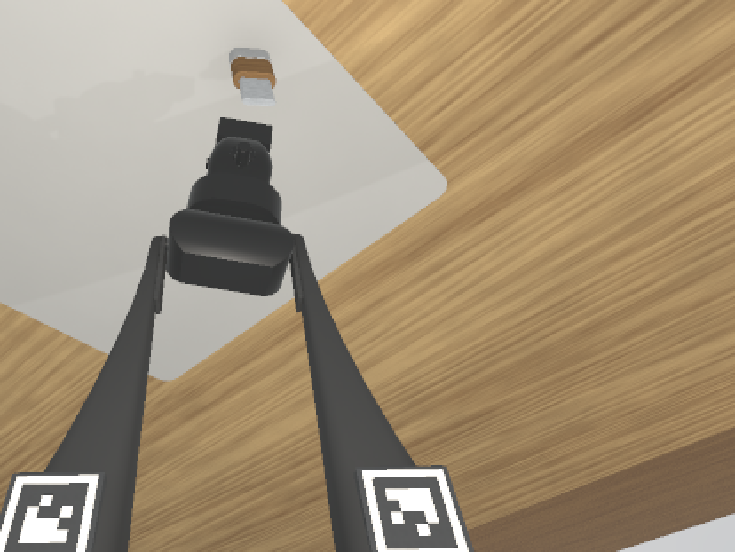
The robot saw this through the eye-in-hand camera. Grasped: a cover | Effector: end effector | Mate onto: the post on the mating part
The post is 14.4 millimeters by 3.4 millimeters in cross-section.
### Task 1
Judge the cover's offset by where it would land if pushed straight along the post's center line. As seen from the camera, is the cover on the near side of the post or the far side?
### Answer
near

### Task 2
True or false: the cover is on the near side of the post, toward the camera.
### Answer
True

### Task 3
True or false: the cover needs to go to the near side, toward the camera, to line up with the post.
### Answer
False

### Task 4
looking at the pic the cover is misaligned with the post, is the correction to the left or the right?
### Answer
to the right

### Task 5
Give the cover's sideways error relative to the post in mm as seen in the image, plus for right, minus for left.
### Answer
-7.9 mm

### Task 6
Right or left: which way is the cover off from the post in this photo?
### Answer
It's off to the left.

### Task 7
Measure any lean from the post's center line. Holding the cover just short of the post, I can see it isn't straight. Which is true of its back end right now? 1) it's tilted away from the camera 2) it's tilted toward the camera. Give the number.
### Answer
1

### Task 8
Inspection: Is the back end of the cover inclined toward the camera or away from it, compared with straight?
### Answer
The back end is inclined 2° away from the camera.

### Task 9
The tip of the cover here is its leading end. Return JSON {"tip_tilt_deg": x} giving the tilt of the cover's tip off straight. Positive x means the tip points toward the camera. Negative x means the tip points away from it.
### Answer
{"tip_tilt_deg": 2}

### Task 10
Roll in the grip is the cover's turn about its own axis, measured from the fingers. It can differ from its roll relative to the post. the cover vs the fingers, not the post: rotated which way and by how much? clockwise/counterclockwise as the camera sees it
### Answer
clockwise, 8°

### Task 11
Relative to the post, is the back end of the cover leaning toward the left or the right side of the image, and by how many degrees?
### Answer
Toward the left side, 10 degrees
